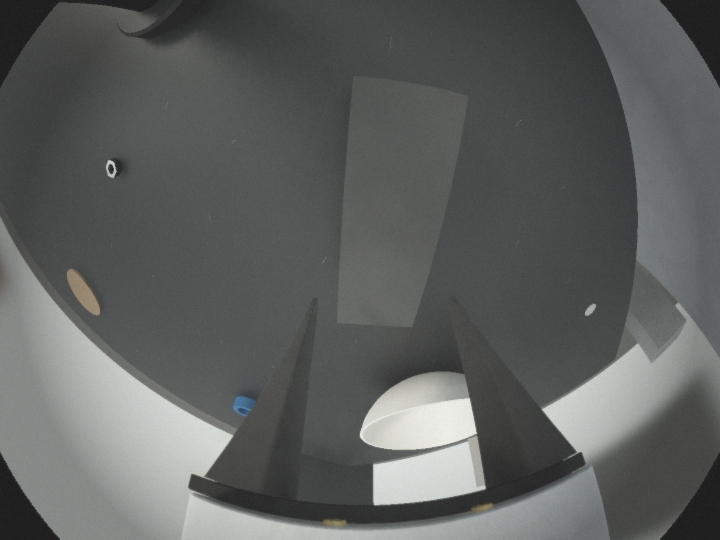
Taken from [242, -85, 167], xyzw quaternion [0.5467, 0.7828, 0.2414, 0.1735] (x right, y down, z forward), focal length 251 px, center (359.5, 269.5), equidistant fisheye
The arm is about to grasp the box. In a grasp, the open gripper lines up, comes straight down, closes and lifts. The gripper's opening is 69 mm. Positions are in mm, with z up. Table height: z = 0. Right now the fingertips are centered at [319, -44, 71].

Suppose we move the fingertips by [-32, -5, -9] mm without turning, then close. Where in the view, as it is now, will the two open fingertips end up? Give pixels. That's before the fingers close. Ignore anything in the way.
[326, 239] and [466, 238]

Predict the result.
The fingers miss it, and close on air.

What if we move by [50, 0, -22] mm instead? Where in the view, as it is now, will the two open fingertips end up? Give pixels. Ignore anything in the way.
[305, 328] and [402, 328]

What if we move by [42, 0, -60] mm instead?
[315, 288] and [401, 287]

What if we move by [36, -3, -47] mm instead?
[311, 292] and [403, 291]

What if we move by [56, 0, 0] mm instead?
[299, 358] and [402, 358]

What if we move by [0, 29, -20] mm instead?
[368, 292] and [475, 289]

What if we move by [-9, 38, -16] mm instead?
[389, 290] and [495, 286]

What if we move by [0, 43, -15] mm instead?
[391, 303] and [493, 299]
